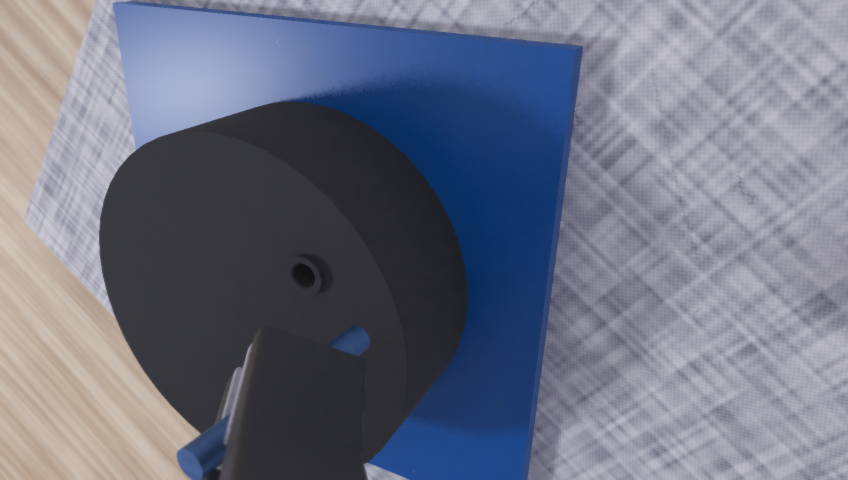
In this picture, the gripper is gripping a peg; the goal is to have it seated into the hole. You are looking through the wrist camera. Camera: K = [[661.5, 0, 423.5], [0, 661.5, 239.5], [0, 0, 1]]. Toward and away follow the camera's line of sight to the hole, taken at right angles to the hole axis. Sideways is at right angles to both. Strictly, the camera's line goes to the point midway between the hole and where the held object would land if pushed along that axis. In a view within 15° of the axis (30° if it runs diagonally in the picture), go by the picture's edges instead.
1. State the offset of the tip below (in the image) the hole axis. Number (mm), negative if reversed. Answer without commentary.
15.4
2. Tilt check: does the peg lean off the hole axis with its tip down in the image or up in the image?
down
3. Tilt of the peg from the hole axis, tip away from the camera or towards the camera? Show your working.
If it were straight, the peg would be seen about 45° from end-on
It's seen about 47° from end-on
Its rear end leans 47 - 45 = 2° away from the camera, so its tip points towards the camera
Answer: towards
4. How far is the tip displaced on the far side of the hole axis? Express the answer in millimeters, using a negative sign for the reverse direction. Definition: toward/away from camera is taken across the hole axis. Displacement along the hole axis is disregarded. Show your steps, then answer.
Tip at [358, 338], hole at [303, 276]
Gap along the axis ≈ 7.1 mm
Pushed straight in, it lands at [378, 319]
Its miss has a component of 31.5 px towards the camera
Scale that way ≈ 3.81 px/mm
Offset = 31.5 / 3.81 = 8.3 mm
Answer: -8.3
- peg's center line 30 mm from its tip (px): [234, 431]
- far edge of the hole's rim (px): [296, 282]
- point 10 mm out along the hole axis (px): [270, 298]
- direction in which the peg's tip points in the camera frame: [0.51, -0.33, 0.79]
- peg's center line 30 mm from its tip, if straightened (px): [247, 441]
